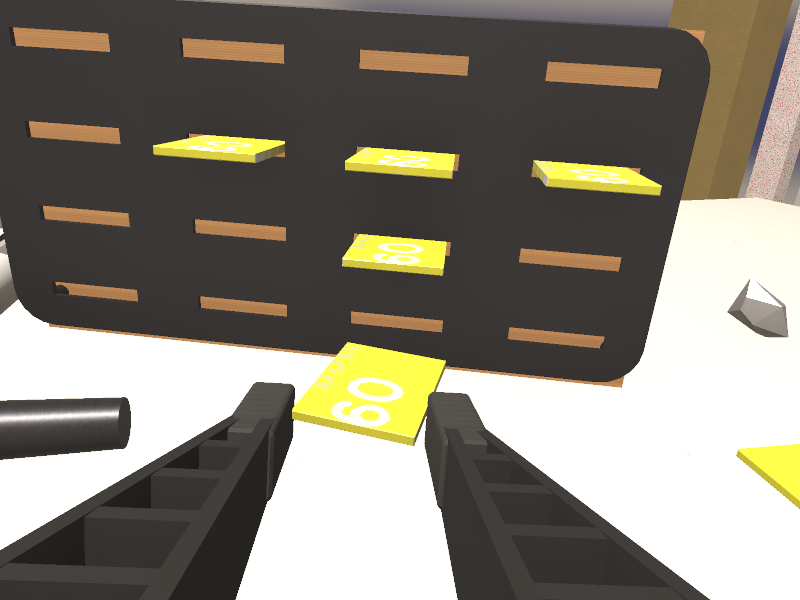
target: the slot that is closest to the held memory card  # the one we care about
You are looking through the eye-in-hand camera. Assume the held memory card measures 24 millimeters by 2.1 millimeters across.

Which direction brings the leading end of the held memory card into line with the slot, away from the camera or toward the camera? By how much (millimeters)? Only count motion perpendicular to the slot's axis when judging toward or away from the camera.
Away, 3.7 mm
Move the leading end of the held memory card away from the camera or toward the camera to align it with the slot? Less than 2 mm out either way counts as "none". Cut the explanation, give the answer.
Away
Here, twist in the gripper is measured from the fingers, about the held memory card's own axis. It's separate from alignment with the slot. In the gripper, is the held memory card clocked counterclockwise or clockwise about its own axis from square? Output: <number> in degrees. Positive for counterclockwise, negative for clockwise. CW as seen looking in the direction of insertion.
0
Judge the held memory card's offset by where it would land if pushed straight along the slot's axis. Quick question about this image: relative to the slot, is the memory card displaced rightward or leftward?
It's displaced rightward.
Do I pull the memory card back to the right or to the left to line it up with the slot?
left
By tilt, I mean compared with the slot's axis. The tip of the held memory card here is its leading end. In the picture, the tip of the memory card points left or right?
right
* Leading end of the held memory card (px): [395, 354]
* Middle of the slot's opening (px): [395, 322]
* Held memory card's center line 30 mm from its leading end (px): [354, 422]
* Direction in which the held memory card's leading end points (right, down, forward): [0.25, -0.33, 0.91]
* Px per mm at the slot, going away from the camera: 3.3
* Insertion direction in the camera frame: [0.11, -0.36, 0.93]
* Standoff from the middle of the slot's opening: 26.0 mm
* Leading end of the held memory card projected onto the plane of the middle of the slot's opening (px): [406, 313]
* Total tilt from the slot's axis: 8 degrees
